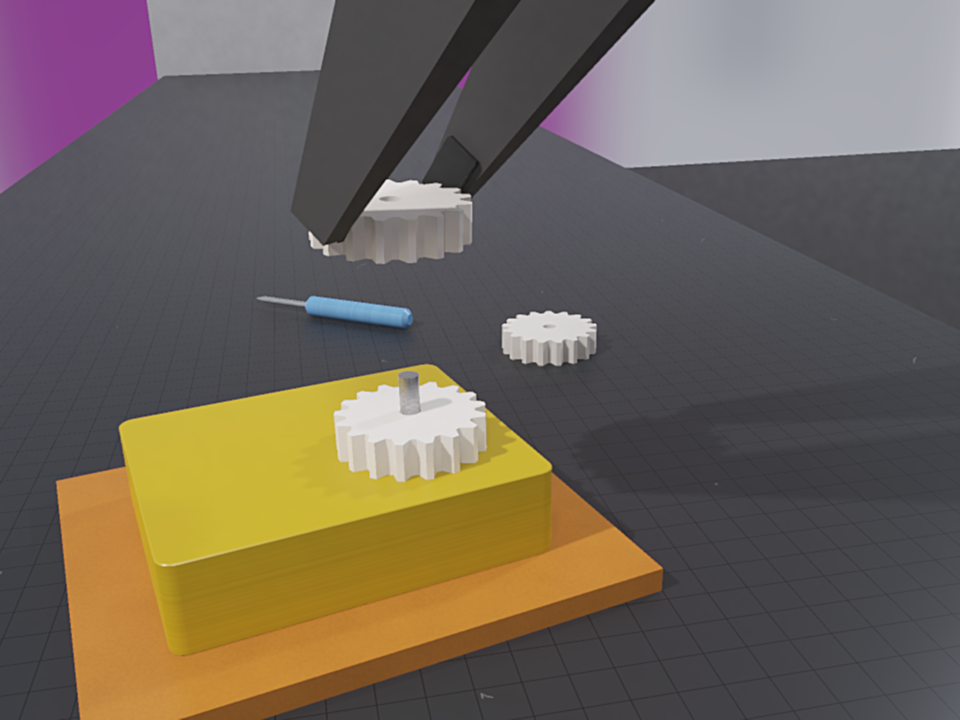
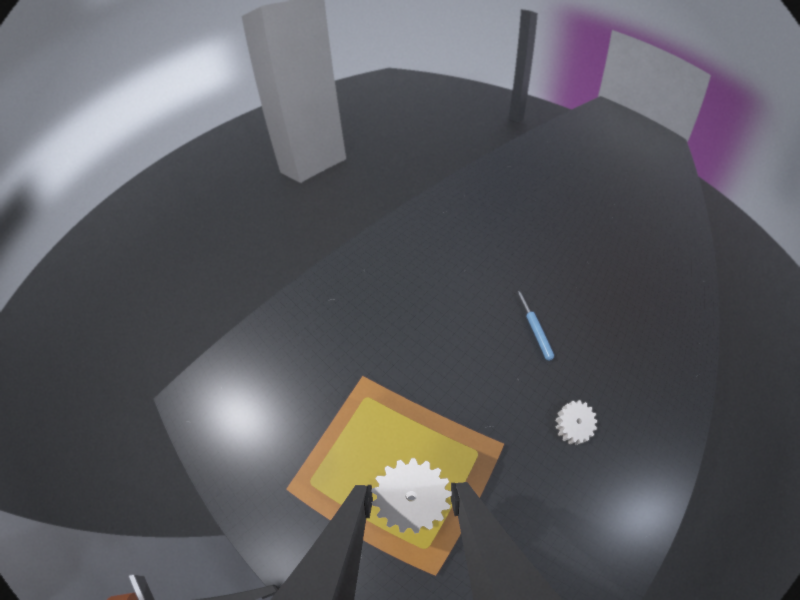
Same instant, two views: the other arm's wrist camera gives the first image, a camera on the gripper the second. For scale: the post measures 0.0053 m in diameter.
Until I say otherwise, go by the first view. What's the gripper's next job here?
Tilt the held cog's tail end 2 deg to the left and 3 deg away from the viewer, pivoting on its leading end. Move the held cog 2 mm to the right and 2 mm toward the viewer. Then slide it straight on.
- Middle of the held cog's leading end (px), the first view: [391, 238]
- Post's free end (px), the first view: [408, 374]
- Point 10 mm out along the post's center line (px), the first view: [406, 338]
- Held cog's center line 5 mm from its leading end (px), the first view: [390, 218]
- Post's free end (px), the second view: [411, 499]
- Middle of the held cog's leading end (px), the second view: [411, 495]
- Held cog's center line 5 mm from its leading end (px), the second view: [411, 495]
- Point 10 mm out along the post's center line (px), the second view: [411, 500]
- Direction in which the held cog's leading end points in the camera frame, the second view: [0.05, 0.55, 0.83]
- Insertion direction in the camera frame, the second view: [0.04, 0.60, 0.80]
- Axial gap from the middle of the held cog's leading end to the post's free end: 35 mm
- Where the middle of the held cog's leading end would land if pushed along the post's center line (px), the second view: [411, 494]
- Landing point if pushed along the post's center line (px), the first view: [398, 372]
